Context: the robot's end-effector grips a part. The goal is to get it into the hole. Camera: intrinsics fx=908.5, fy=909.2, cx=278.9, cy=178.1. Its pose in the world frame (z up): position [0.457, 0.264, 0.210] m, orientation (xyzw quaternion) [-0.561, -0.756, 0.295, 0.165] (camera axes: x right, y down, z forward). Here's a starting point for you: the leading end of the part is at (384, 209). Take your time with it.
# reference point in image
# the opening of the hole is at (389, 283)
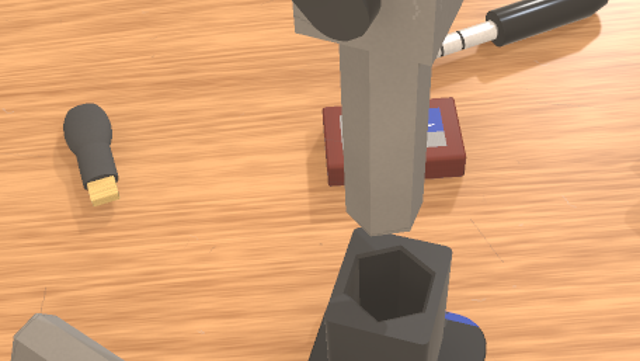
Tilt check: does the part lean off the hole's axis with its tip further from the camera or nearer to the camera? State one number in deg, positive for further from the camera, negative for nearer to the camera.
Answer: 0.0
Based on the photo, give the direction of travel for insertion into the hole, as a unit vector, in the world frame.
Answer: [0.00, 0.00, -1.00]
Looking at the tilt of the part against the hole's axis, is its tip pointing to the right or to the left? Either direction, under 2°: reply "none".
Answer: none
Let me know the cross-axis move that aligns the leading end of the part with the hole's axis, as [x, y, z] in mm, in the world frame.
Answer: [9.2, 3.6, 0.0]
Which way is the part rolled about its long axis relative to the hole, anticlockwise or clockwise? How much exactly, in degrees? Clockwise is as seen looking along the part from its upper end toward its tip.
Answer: Clockwise, 5.9°
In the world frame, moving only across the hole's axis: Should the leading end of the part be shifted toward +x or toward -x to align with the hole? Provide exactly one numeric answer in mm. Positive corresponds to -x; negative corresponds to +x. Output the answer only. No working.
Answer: -9.2
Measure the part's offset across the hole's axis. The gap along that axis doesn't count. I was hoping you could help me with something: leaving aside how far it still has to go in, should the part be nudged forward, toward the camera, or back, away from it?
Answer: forward
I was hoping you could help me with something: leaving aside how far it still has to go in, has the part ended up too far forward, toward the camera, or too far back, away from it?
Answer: back
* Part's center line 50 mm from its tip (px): (386, 29)
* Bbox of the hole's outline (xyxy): [348, 249, 431, 318]
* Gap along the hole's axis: 13.4 mm
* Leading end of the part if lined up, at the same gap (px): (390, 247)
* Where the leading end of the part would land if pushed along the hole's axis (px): (383, 245)
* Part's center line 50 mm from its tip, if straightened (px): (386, 29)
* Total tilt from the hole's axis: 0.0°
